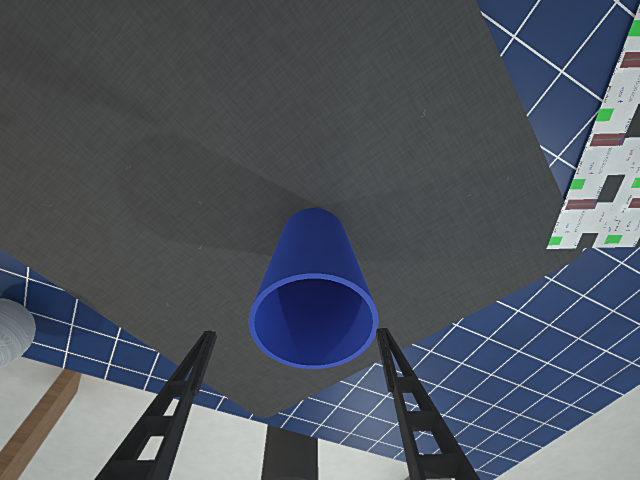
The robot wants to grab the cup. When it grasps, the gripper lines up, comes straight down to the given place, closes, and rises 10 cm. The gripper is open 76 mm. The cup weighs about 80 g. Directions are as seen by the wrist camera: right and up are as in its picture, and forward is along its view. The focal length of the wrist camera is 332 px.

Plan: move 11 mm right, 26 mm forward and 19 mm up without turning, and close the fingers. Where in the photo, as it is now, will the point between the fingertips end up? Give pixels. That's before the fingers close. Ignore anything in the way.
(319, 285)

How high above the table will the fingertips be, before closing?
115 mm

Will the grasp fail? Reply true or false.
true
